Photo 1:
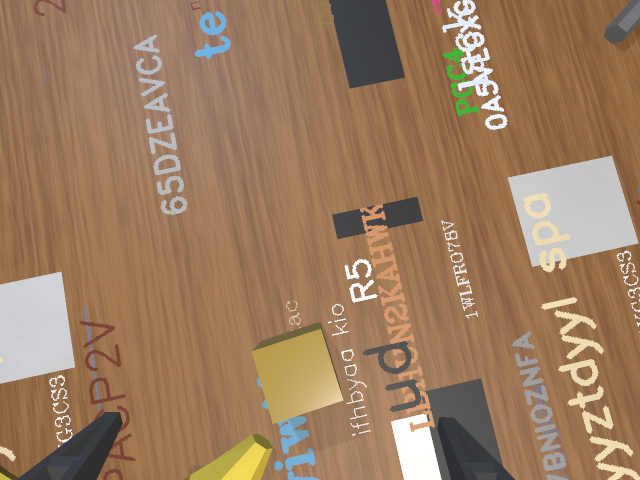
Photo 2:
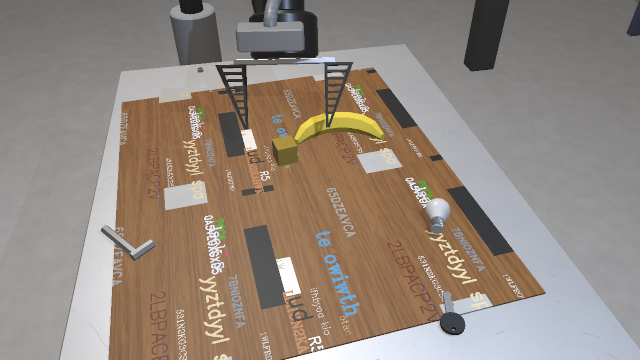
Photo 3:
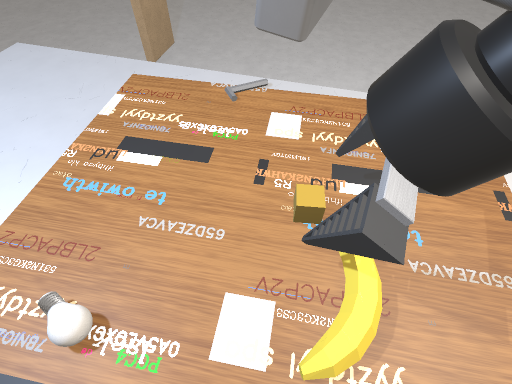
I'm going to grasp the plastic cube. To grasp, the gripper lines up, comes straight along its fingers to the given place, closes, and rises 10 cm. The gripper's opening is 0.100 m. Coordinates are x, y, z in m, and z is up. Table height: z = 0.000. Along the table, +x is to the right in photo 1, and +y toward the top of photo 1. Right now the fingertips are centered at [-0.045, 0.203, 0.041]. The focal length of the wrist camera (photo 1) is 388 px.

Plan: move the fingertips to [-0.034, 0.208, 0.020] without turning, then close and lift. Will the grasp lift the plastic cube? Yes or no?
Yes

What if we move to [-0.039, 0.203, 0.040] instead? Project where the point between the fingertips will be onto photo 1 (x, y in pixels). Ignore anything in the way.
[299, 419]

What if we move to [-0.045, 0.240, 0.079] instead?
[267, 309]
